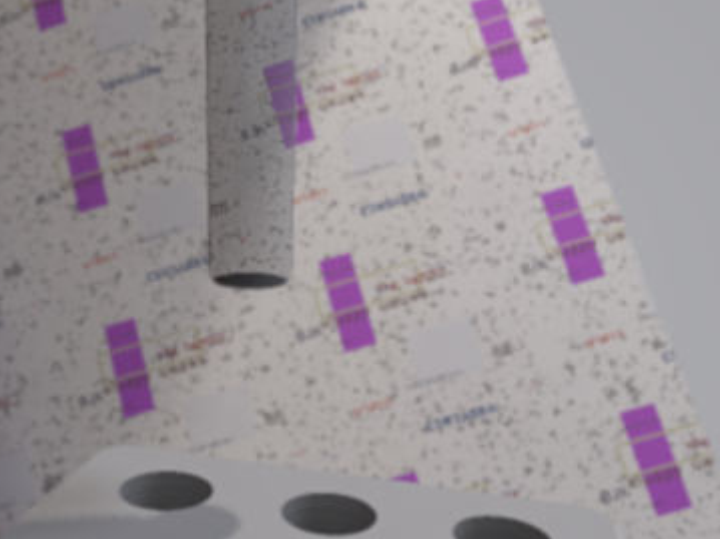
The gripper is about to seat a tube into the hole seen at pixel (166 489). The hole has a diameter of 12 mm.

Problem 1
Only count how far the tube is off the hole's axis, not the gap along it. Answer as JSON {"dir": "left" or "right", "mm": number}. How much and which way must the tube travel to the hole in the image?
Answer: {"dir": "left", "mm": 9.7}
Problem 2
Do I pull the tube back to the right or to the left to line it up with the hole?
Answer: left
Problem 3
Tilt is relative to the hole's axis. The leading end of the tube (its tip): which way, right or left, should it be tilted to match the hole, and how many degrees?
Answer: Left, 2°
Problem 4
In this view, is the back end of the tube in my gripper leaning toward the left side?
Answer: Yes
